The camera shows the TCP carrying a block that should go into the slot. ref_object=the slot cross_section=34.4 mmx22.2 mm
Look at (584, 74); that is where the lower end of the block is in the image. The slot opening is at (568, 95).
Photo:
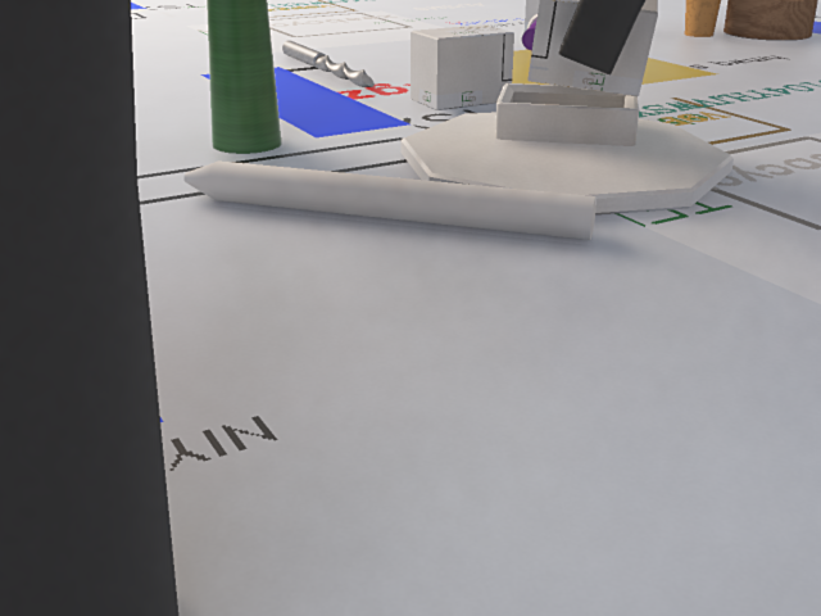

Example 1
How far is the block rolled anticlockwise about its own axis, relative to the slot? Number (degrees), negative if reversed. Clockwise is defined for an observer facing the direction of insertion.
0
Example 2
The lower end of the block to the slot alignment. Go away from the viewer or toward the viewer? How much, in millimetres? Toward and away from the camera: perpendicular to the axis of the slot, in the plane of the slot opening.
away, 5.7 mm
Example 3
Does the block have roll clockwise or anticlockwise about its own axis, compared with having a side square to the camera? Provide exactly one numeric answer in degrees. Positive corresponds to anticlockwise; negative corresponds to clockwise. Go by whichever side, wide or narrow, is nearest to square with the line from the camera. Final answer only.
2
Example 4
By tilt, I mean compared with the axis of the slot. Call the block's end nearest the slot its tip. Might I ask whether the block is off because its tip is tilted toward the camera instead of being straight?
No
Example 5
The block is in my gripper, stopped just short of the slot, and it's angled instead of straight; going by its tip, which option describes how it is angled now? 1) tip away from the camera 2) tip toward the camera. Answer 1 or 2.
1
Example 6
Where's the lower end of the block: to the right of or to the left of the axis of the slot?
right
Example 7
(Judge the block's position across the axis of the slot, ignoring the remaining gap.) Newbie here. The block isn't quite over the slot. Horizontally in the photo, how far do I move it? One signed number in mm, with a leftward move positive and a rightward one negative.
+4.1 mm
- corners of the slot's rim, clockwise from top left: (514, 85), (625, 90), (627, 106), (508, 101)
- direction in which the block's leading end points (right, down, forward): [-0.06, 0.76, 0.64]
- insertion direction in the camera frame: [0.00, 0.91, 0.42]
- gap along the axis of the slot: 7.4 mm
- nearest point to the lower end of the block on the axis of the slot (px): (570, 70)
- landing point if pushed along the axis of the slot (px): (582, 100)
